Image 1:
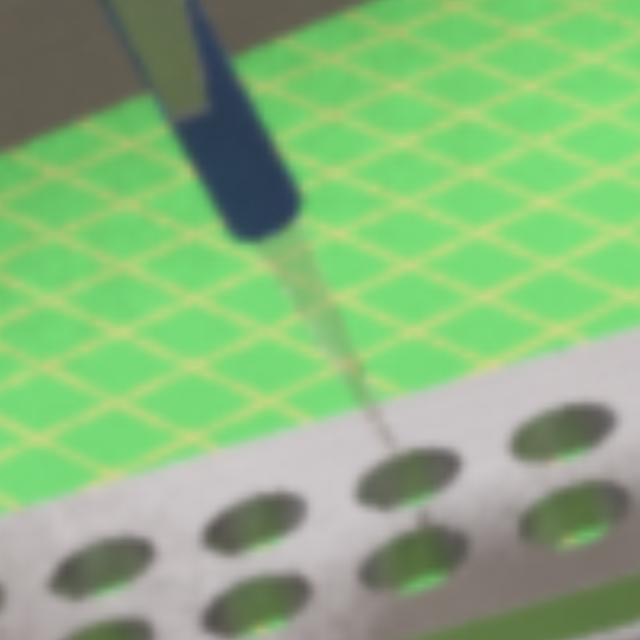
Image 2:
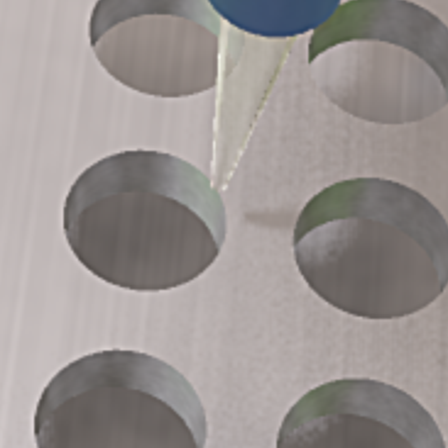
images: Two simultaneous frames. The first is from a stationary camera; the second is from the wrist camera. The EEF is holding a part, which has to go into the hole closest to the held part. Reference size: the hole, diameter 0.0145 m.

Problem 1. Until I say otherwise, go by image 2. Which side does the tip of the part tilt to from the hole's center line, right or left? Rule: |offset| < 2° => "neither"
neither

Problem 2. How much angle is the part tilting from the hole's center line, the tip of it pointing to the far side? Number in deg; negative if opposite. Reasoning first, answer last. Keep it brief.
If it were straight, the part would be seen about 32° from end-on
It's seen about 24° from end-on
Its back end leans 32 - 24 = 8° to the near side, so its tip points to the far side
Final answer: 8
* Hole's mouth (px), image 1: [408, 478]
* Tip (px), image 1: [397, 457]
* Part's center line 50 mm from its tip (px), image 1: [220, 132]
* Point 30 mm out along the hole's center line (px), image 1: [335, 276]
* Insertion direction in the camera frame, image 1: [0.30, 0.82, 0.49]
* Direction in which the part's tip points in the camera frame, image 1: [0.42, 0.77, 0.48]
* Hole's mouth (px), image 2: [145, 219]
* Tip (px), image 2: [218, 184]
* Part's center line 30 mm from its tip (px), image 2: [260, 21]
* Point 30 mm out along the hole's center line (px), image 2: [171, 21]
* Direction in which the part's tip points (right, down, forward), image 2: [-0.08, 0.35, 0.93]
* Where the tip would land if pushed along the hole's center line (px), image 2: [211, 223]
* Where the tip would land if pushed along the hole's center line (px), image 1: [413, 500]

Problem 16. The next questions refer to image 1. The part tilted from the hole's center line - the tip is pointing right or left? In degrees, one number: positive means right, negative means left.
8

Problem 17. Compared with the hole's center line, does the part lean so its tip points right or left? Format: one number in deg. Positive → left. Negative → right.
-8

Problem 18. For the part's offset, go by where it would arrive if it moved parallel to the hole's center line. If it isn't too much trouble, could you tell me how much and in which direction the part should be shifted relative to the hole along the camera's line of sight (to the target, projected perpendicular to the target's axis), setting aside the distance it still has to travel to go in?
5.9 mm away from the camera
